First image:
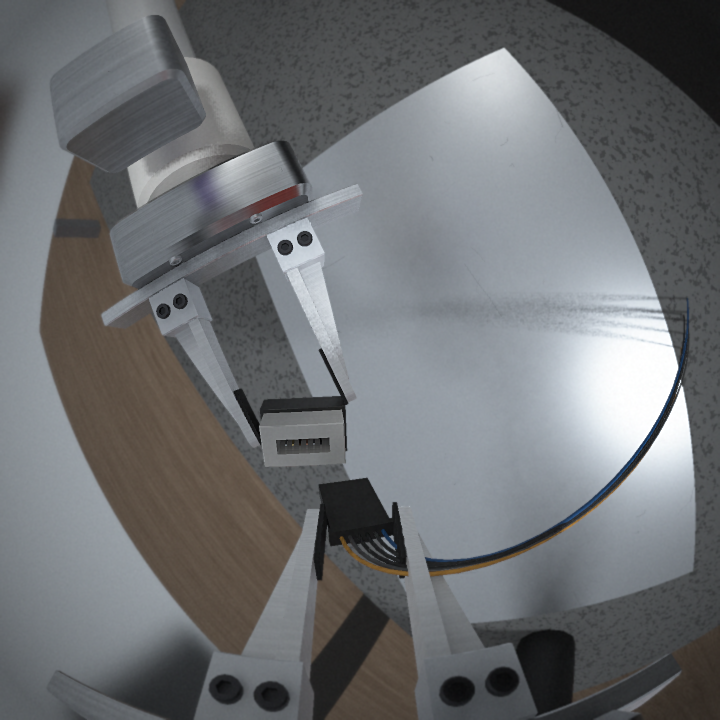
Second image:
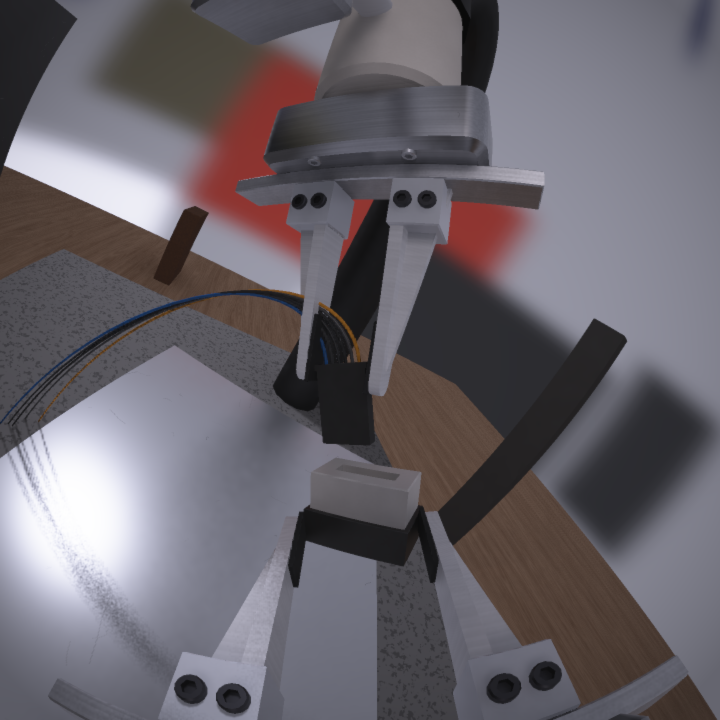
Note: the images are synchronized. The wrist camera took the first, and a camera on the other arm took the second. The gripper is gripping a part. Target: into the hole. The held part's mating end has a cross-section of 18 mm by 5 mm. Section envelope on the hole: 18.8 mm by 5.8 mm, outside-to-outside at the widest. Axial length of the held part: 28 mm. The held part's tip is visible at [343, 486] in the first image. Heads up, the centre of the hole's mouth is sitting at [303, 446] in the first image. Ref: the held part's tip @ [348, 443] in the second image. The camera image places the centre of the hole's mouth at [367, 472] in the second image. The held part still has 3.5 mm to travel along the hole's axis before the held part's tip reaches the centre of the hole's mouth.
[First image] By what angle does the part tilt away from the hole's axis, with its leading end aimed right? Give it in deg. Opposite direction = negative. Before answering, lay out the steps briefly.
Leading end at [343, 486]
20 mm back along its center line: [356, 518]
If it were straight, that would be at [348, 521]
The difference has a component of 7.9 px right
At about 3.2 px/mm, that's 7.9 / 3.2 = 2.5 mm
Its rear end leans asin(2.5 / 20) = 7° that way, so its leading end points left
Answer: -7
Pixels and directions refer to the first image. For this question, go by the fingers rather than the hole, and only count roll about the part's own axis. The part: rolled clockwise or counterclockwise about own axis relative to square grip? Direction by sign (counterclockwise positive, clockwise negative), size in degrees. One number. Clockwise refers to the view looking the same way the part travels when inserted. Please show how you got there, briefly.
Across its leading end, its midline runs from [318, 489] to [367, 482]
Square in the fingers, that would run from [318, 489] to [367, 482]
So it's rolled about 0°
Answer: 0
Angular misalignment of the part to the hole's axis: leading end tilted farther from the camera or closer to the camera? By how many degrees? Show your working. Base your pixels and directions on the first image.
Leading end at [343, 486]
20 mm back along its center line: [356, 518]
If it were straight, that would be at [348, 521]
The difference has a component of 1.7 px closer to the camera
At about 2.38 px/mm, that's 1.7 / 2.38 = 0.7 mm
Its rear end leans asin(0.7 / 20) = 2° that way, so its leading end points farther from the camera
Answer: farther, 2°
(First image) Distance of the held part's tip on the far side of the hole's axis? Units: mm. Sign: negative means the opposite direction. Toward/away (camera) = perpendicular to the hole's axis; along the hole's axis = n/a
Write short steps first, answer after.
The first image: leading end at [343, 486], hole at [303, 446]
The second image: leading end at [348, 443], hole at [367, 472]
Let g be the gap along the axis, d the offset away from the first image's camera, and s the offset to the right in the first image
s ≈ 13.6 mm
In the first image it looks 13.6 mm out along the axis: 0.46 g + 0.88 d - 0.11 s = 13.6
In the second image it looks 9.9 mm out along the axis: 0.94 g + 0.32 d + 0.12 s = 9.9
Solving: g = 3.6 mm, d = 15.3 mm
Answer: 15.3
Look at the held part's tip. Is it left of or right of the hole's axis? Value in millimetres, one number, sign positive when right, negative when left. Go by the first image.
13.6
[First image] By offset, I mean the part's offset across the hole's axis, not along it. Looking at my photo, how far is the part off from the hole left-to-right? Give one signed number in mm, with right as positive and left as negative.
+13.6 mm
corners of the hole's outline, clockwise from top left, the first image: [275, 440], [329, 437], [330, 452], [277, 454]
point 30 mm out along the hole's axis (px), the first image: [300, 496]
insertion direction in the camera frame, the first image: [-0.12, -0.23, 0.97]
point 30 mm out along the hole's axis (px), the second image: [373, 372]
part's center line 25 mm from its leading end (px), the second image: [343, 372]
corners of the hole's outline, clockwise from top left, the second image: [335, 469], [343, 464], [400, 474], [395, 480]
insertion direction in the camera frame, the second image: [-0.06, 1.00, 0.03]
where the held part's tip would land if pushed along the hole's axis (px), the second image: [348, 452]
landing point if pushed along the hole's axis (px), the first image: [342, 481]
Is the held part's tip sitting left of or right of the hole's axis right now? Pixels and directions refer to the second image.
left
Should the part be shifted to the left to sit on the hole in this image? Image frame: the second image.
No
